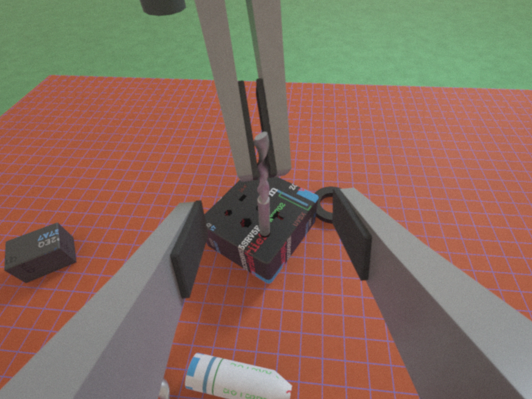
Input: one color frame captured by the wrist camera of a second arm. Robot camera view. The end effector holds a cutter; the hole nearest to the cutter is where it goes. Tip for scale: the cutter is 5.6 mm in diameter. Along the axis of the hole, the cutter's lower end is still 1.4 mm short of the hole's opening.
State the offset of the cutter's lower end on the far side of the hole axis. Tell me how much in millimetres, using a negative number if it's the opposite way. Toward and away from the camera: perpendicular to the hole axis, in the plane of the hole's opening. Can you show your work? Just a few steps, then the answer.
Lower end at (264, 231), hole at (264, 233)
Gap along the axis ≈ 1.4 mm
Pushed straight in, it lands at (265, 233)
Its miss has a component of 0.0 px to the far side
Scale that way ≈ 1.5 px/mm
Offset = 0.0 / 1.5 = 0.0 mm
=> 0.0
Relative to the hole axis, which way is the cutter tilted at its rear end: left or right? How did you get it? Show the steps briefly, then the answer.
Lower end at (264, 231)
50 mm back along its center line: (262, 171)
If it were straight, that would be at (257, 165)
The difference has a component of 4.1 px right
At about 2.43 px/mm, that's 4.1 / 2.43 = 1.7 mm
Its rear end leans asin(1.7 / 50) = 2° that way, so its lower end points left
=> Right
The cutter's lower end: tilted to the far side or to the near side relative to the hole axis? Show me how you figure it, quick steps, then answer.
If it were straight, the cutter would be seen about 34° from end-on
It's seen about 29° from end-on
Its rear end leans 34 - 29 = 5° to the near side, so its lower end points to the far side
=> Far side
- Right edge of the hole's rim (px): (270, 232)
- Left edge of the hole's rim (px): (259, 233)
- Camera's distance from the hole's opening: 16.1 cm
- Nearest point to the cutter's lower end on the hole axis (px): (264, 231)
